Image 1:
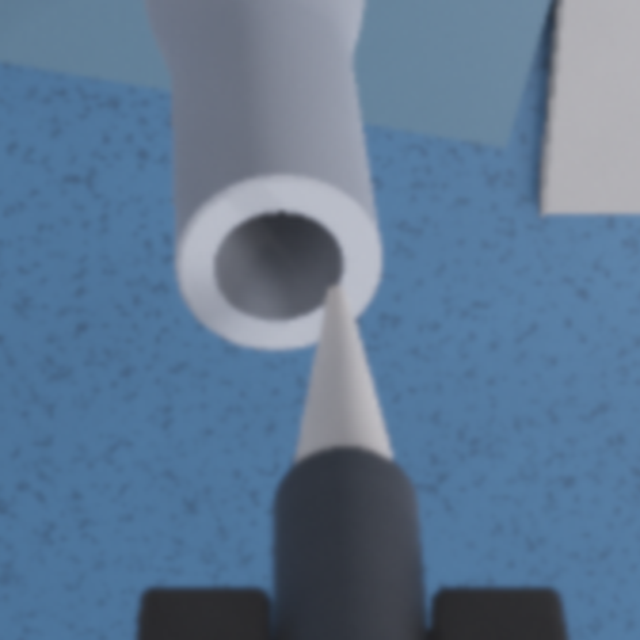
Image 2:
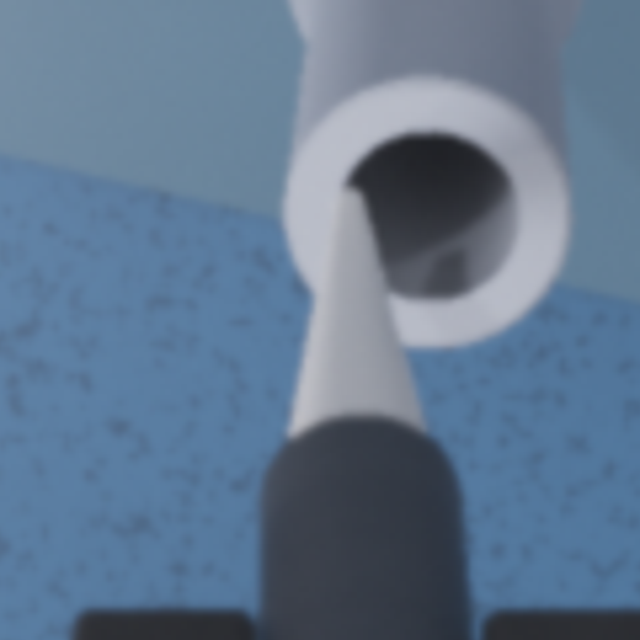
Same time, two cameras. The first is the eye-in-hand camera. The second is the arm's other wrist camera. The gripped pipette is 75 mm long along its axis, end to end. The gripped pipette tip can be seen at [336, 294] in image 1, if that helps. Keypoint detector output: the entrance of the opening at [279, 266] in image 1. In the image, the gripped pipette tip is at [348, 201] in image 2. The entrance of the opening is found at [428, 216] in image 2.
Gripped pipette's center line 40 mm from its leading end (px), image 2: [364, 607]
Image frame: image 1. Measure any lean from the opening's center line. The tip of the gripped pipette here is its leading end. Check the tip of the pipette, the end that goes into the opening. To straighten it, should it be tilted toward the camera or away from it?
Toward the camera
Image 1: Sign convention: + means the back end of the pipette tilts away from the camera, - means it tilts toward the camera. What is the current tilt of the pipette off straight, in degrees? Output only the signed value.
-6.6
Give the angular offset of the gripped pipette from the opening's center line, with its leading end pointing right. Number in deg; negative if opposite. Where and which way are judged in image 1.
+2.4
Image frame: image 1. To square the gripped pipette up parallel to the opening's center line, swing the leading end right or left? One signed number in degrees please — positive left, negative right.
+2.4
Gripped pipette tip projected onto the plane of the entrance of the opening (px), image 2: [349, 189]
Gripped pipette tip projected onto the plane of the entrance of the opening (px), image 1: [335, 281]
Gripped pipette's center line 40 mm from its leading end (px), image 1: [348, 584]
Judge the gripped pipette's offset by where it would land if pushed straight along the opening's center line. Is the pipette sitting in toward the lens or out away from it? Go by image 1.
out
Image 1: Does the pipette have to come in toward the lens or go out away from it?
in
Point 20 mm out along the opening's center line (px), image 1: [292, 418]
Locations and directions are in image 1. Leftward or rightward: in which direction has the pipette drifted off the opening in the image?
Rightward
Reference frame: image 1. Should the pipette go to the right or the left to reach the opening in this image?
The left
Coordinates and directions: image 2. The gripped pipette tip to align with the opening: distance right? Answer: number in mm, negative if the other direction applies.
+4.6
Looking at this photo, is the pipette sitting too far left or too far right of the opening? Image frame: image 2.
It's sitting too far left.
